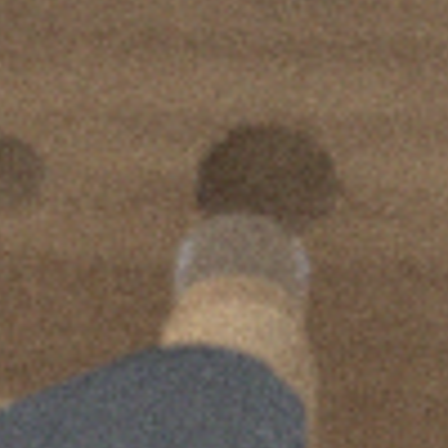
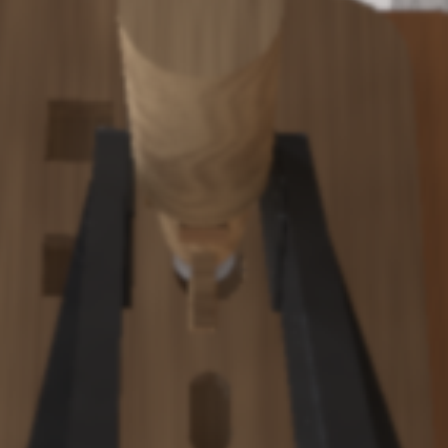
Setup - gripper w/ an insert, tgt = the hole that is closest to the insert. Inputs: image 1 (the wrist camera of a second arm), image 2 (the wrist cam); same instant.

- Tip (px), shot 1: (243, 265)
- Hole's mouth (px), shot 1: (267, 186)
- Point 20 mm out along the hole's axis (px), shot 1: (251, 404)
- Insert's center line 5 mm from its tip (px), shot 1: (238, 316)
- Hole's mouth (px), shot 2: (209, 268)
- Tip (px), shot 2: (203, 254)
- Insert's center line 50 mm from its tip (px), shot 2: (201, 94)
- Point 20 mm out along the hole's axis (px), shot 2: (218, 217)
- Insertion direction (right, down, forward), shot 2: [0.02, 0.42, 0.91]
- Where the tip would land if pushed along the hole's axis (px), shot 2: (200, 276)
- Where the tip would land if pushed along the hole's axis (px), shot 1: (251, 169)
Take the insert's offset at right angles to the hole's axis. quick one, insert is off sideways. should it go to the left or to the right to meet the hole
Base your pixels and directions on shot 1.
to the right
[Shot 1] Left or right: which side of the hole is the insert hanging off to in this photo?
left
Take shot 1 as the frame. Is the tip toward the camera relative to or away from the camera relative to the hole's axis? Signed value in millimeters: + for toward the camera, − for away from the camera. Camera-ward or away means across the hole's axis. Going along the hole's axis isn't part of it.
1
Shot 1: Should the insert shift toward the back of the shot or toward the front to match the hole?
Toward the back
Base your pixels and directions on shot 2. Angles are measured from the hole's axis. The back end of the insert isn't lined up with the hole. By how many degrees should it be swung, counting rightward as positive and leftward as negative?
+2.9°
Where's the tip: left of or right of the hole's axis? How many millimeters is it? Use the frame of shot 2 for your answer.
Left, 1 mm
